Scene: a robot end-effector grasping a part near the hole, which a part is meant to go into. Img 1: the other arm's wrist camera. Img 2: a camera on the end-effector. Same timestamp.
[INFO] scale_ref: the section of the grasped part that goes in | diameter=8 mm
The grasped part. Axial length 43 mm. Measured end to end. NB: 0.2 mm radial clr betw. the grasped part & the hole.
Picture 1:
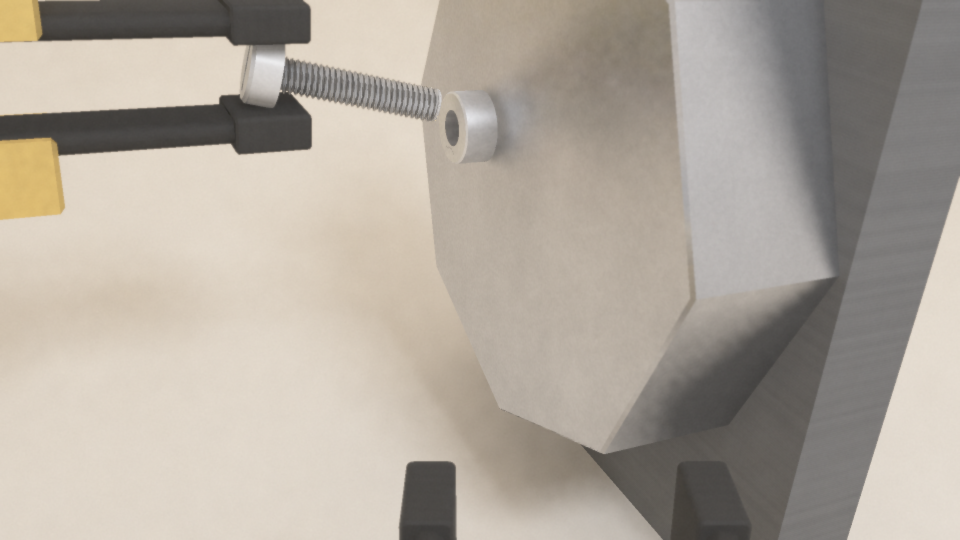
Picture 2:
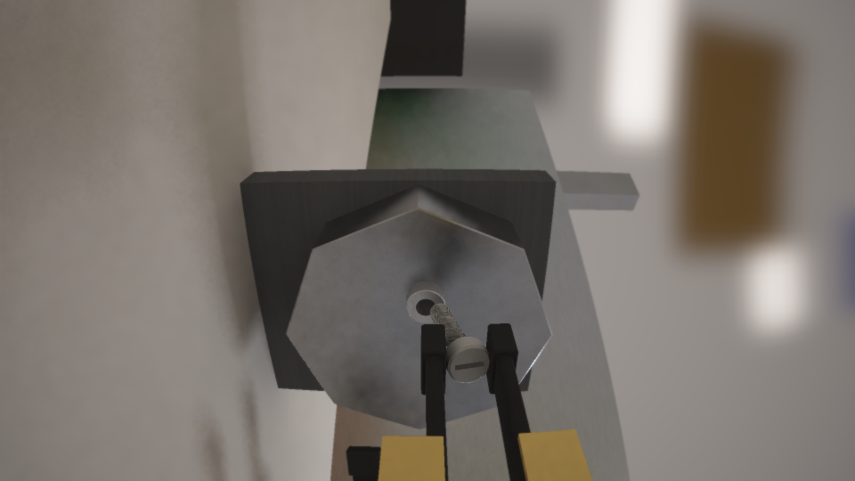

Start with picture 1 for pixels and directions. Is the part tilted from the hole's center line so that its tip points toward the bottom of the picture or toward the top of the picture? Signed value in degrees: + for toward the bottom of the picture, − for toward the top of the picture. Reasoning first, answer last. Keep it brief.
Tip at [435, 105]
30 mm back along its center line: [307, 79]
If it were straight, that would be at [307, 113]
The difference has a component of 33.9 px toward the top of the picture
At about 4.67 px/mm, that's 33.9 / 4.67 = 7.3 mm
Its rear end leans asin(7.3 / 30) = 14° that way, so its tip points toward the bottom of the picture
So: 14
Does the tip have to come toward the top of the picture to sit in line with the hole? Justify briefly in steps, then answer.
Tip at [435, 105], hole at [452, 128]
Gap along the axis ≈ 4.1 mm
Pushed straight in, it lands at [452, 104]
Its miss has a component of 23.1 px toward the top of the picture
Scale that way ≈ 4.34 px/mm
Offset = 23.1 / 4.34 = 5.3 mm
So: no
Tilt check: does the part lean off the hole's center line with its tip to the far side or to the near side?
near side
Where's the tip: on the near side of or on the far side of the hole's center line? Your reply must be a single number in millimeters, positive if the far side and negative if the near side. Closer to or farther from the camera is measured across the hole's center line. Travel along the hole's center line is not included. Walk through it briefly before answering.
Picture 1: tip at [435, 105], hole at [452, 128]
Picture 2: tip at [438, 311], hole at [425, 307]
Let g be the gap along the axis, d the offset away from picture 1's camera, and s the offset downward in picture 1
s ≈ -5.3 mm
In picture 1 it looks 3.4 mm out along the axis: 0.92 g + 0.38 d = 3.4
In picture 2 it looks 1.7 mm out along the axis: 0.53 g - 0.8 d + 0.26 s = 1.7
Solving: g = 4.1 mm, d = -1.1 mm
So: -1.1
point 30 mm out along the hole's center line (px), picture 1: [327, 136]
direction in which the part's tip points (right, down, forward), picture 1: [0.92, 0.12, 0.38]
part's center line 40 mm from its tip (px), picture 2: [467, 360]
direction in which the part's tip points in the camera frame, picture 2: [-0.22, -0.27, 0.94]
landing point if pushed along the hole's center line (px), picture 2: [438, 306]
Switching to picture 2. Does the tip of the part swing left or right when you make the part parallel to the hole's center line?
right
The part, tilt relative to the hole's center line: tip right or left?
left
